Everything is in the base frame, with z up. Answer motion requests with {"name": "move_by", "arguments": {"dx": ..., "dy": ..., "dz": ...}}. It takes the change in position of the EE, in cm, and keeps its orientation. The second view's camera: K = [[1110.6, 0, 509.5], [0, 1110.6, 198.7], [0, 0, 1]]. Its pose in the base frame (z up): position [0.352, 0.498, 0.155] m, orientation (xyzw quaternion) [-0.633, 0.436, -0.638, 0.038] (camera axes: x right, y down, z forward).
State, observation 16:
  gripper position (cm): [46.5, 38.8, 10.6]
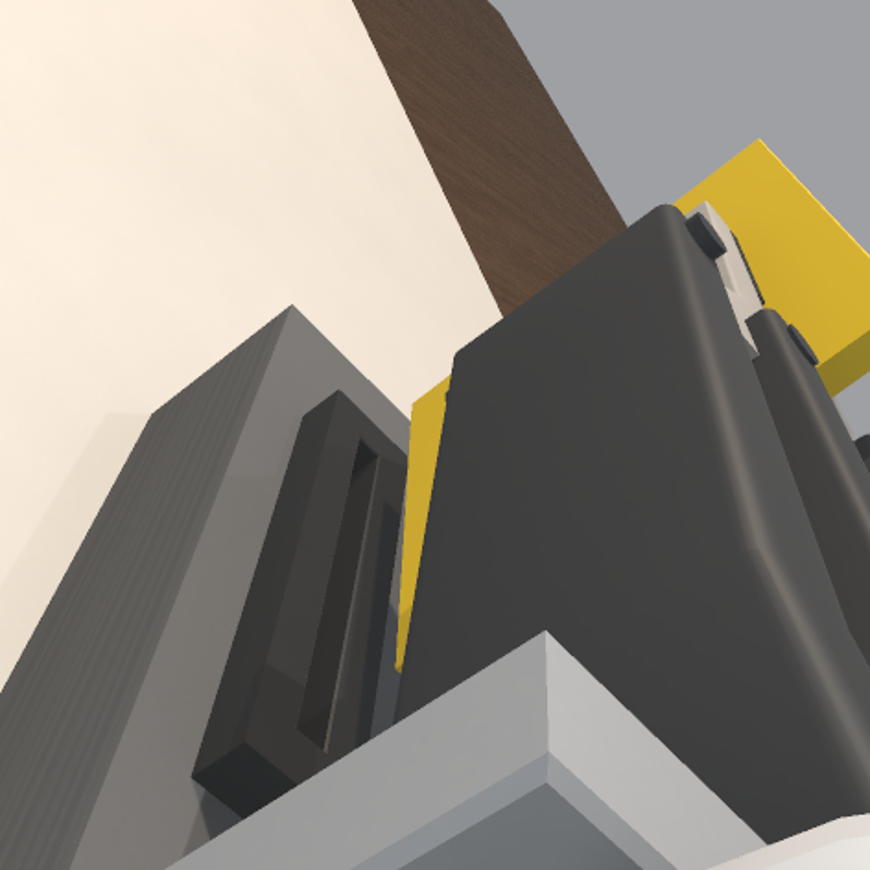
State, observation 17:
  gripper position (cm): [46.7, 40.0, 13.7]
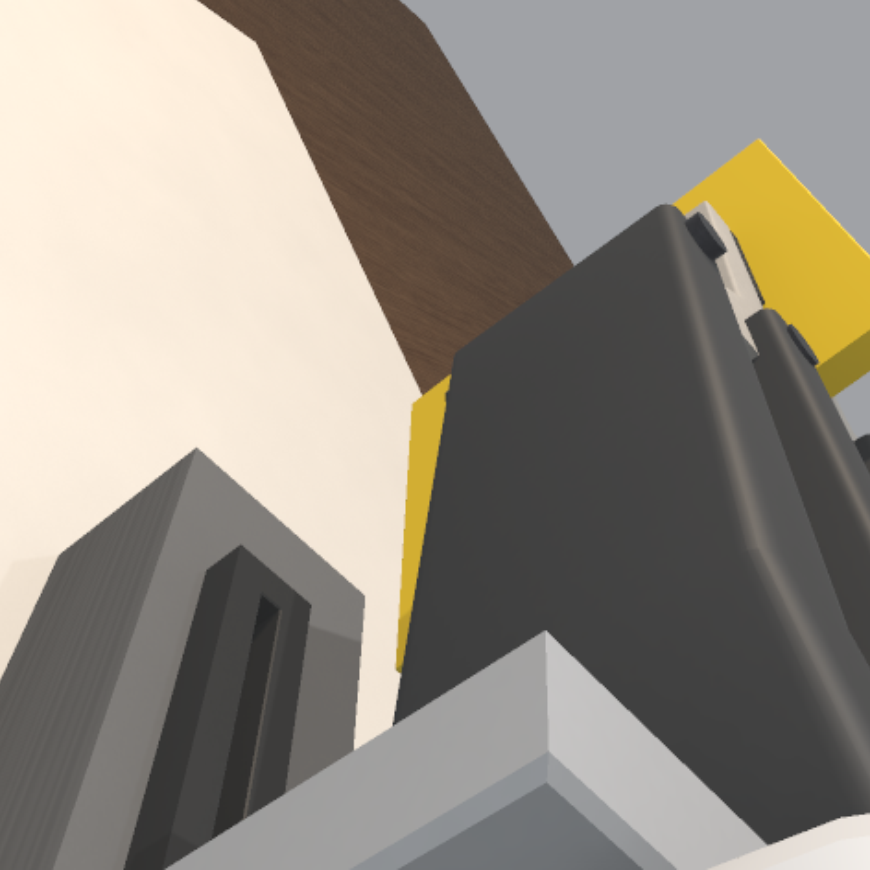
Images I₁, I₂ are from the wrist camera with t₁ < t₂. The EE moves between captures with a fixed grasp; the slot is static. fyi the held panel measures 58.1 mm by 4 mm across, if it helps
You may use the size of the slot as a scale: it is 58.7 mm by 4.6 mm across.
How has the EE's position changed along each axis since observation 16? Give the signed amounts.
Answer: [0.2, 1.2, 3.1]
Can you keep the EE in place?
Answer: {"name": "move_by", "arguments": {"dx": 0.0, "dy": 0.0, "dz": 0.0}}
